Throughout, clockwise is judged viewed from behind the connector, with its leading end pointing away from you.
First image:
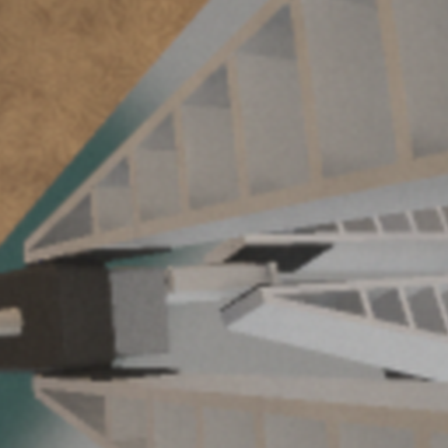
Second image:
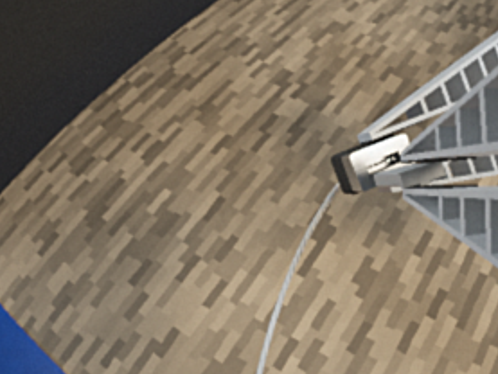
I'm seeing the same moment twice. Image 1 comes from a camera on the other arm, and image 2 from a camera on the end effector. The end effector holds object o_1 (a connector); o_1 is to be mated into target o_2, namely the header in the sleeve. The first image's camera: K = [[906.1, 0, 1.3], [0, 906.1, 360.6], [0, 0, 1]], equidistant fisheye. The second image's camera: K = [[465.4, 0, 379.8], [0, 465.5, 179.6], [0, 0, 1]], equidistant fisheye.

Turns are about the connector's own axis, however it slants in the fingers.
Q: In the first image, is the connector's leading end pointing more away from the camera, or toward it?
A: Toward
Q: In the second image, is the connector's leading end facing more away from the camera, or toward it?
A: Away
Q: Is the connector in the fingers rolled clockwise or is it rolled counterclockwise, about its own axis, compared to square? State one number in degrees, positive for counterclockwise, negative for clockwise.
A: 13
